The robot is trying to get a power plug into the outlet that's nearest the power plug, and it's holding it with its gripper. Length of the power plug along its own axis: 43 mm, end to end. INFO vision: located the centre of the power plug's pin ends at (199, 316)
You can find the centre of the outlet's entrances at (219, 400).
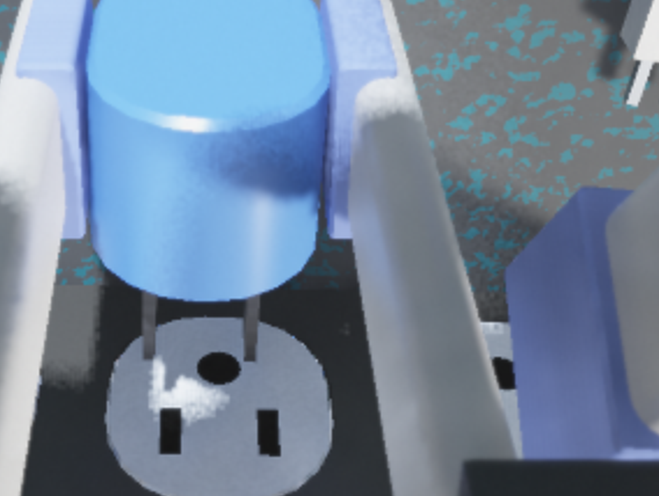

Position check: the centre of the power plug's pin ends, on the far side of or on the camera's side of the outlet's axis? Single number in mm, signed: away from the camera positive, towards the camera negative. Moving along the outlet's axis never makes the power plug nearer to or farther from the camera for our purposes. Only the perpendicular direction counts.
3.4
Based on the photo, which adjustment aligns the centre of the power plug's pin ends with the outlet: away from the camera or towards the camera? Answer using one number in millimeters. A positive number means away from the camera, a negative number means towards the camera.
-3.4
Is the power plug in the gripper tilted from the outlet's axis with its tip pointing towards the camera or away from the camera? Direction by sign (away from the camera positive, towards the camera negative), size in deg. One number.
0
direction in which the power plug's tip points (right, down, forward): [-0.03, 0.88, 0.48]
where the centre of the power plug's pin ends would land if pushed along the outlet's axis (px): (197, 380)
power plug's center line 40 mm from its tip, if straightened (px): (207, 57)
